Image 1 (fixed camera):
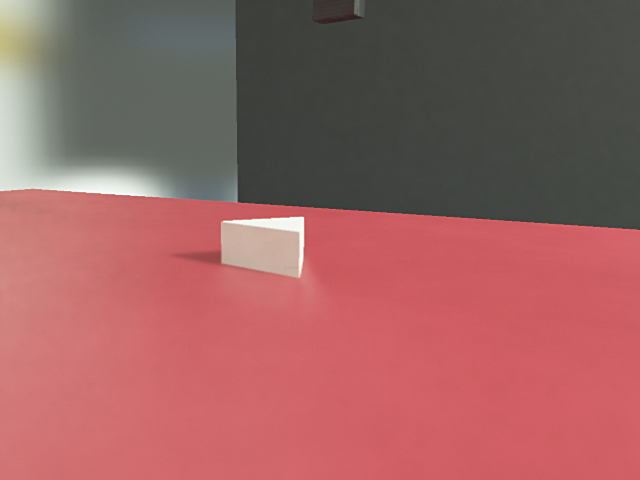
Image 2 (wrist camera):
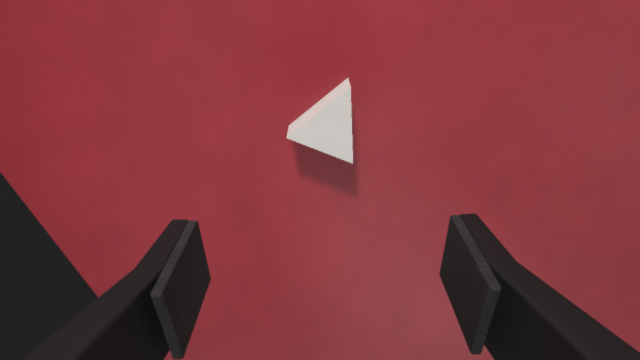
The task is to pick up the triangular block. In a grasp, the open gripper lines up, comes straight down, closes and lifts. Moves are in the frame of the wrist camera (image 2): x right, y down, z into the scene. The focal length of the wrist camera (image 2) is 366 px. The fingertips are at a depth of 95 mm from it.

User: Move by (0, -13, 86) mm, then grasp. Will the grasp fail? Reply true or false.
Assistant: true

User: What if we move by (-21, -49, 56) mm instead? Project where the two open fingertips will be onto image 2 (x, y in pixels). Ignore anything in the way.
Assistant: (196, 106) and (346, 103)
